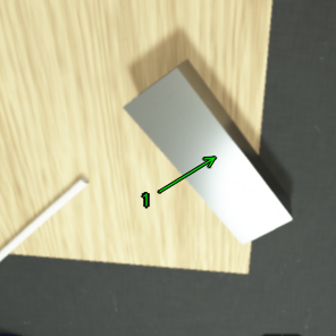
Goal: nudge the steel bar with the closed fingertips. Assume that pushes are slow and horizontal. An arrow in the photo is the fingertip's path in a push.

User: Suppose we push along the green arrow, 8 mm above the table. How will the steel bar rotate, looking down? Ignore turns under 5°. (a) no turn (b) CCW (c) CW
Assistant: a
